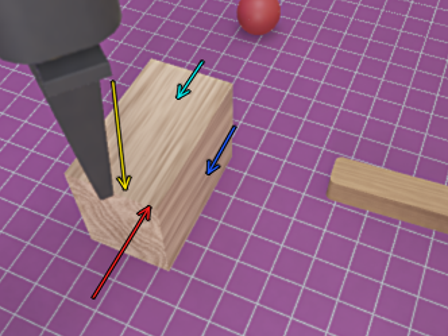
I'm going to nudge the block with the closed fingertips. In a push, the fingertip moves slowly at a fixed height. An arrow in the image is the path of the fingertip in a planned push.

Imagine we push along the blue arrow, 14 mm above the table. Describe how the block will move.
It slides, and turns clockwise by about 20° (seen from above).
